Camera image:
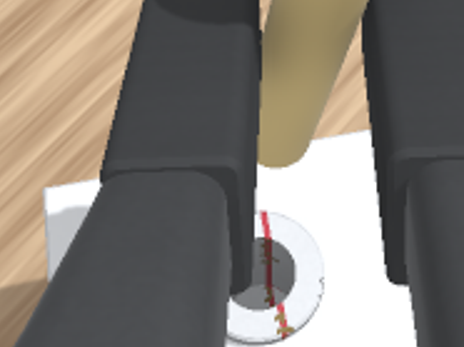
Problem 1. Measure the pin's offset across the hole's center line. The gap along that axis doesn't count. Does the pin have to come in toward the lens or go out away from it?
in

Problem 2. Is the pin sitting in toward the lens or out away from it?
out

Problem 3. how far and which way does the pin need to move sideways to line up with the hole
2.2 mm left

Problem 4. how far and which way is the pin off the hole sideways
2.2 mm right

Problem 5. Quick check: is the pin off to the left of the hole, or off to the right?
It's off to the right.

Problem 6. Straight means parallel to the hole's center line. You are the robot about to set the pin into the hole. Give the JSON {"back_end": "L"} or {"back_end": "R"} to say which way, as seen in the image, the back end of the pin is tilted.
{"back_end": "R"}

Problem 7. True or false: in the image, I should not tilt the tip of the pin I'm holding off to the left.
True

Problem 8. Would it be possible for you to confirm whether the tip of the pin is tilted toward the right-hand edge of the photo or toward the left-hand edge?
It is tilted toward the left-hand edge.
